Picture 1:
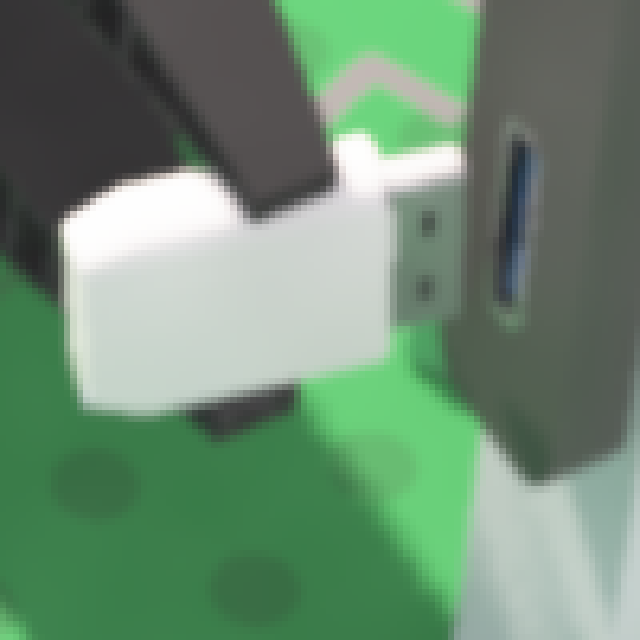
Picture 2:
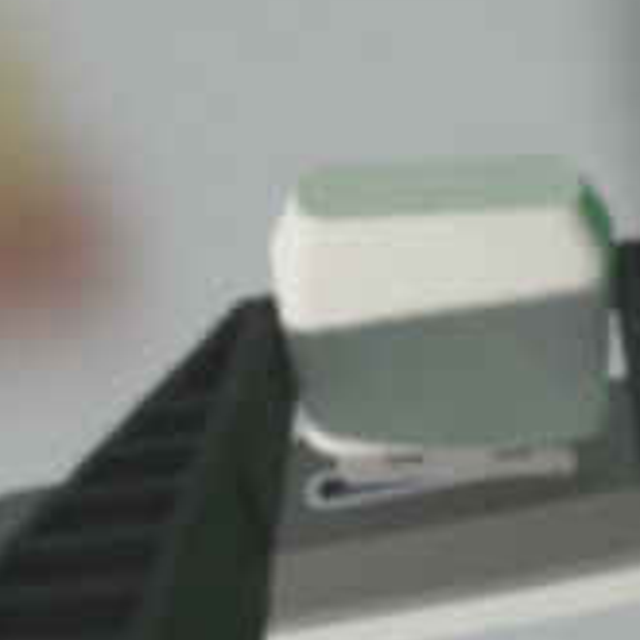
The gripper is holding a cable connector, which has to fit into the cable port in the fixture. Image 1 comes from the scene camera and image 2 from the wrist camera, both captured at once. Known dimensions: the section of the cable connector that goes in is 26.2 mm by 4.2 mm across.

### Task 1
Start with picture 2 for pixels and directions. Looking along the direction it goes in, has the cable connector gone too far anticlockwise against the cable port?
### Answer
No

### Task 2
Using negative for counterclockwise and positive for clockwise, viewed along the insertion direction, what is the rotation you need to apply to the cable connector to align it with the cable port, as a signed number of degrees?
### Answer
-4.7°

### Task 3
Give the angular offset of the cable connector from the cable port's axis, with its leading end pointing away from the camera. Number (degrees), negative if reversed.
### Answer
15.5

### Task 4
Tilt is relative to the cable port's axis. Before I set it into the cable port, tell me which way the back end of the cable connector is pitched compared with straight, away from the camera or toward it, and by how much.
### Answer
Toward the camera by 15.5°

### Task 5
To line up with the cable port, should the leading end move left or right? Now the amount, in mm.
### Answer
left, 3.5 mm

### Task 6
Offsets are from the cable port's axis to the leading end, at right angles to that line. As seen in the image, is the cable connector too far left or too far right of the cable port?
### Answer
Too far right

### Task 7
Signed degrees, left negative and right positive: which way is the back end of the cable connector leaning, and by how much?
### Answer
+4.6°

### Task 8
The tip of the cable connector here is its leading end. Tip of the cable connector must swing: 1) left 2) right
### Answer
2

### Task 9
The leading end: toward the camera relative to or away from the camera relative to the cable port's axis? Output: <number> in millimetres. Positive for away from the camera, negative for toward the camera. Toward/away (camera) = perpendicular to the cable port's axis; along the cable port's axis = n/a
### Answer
-4.7
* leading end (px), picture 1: [458, 231]
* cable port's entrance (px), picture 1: [513, 225]
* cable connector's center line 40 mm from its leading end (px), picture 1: [79, 316]
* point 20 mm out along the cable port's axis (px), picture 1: [344, 294]
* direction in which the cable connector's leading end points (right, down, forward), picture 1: [0.97, -0.19, 0.11]
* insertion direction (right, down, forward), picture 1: [0.89, -0.28, 0.37]
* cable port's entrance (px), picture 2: [430, 470]
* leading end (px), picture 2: [460, 464]
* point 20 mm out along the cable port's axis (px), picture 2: [395, 323]
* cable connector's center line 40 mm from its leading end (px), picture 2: [438, 188]
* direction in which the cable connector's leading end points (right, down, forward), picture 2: [0.05, 0.67, 0.74]
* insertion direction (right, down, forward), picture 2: [0.18, 0.82, 0.54]
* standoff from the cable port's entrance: 3.3 mm
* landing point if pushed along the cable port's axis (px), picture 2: [465, 487]
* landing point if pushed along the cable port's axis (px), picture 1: [486, 220]

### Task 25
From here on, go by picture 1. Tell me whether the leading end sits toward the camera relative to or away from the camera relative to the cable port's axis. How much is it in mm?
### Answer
away, 5.7 mm
